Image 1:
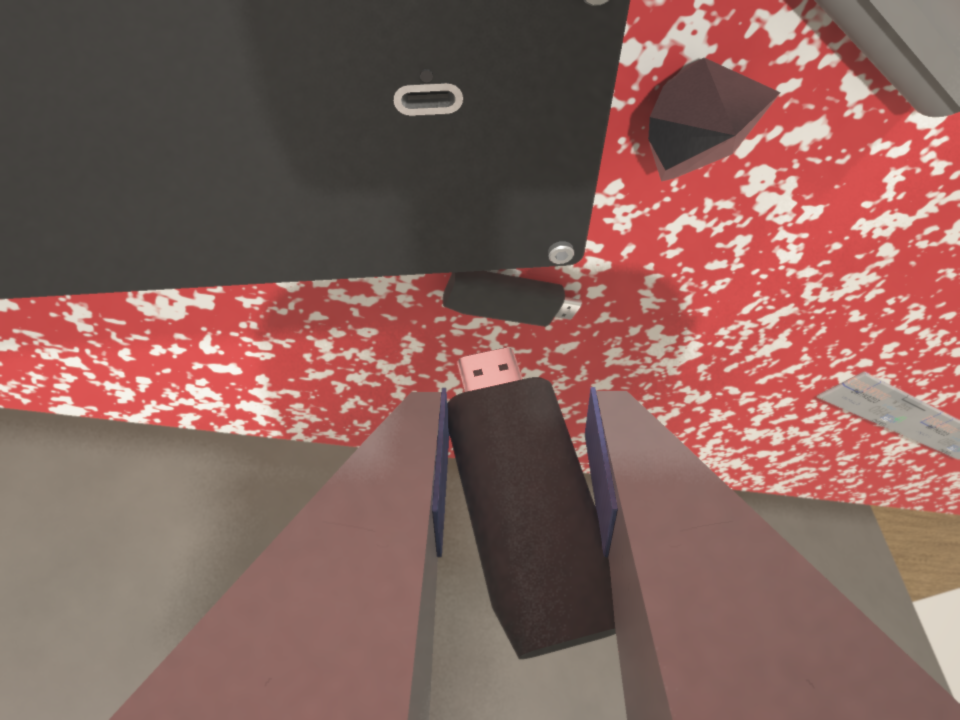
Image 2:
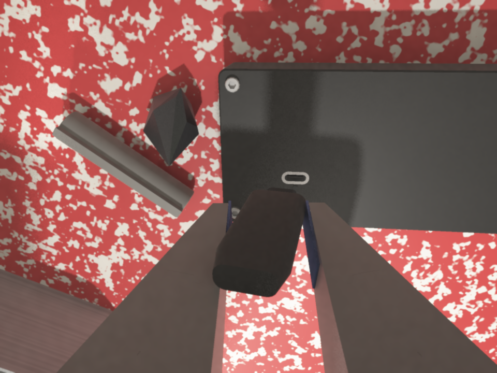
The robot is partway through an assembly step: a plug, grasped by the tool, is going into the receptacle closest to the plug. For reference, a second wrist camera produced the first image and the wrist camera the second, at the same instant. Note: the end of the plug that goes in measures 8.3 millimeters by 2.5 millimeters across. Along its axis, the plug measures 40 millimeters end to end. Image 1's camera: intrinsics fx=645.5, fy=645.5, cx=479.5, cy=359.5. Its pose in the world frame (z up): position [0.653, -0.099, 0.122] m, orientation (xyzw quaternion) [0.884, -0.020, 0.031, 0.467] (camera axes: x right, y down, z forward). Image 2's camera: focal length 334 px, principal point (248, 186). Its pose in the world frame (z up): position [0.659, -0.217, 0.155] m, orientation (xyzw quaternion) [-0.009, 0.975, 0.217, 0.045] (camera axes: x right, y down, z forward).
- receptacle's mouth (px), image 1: (428, 99)
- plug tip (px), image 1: (484, 355)
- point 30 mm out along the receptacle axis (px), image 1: (434, 230)
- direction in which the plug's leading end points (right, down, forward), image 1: [-0.24, -0.82, 0.53]
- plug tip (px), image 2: (282, 192)
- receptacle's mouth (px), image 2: (295, 178)
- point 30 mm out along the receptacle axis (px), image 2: (298, 214)
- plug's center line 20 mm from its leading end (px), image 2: (267, 226)
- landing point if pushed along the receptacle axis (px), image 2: (282, 145)
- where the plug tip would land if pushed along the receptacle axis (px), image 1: (466, 165)
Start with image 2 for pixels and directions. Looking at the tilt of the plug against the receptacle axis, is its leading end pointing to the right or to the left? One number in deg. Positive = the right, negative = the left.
9
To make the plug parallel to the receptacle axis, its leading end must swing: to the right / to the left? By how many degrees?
left, 9°
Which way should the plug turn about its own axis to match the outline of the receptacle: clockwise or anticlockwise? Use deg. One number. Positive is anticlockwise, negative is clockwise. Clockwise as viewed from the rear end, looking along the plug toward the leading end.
-1
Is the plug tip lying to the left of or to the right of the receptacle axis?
left
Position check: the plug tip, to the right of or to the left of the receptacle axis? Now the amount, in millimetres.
left, 4.7 mm
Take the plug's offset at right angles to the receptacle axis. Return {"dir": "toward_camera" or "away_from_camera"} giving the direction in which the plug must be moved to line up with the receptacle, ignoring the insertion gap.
{"dir": "away_from_camera"}
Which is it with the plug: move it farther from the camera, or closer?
Move it farther from the camera, 14.1 mm.
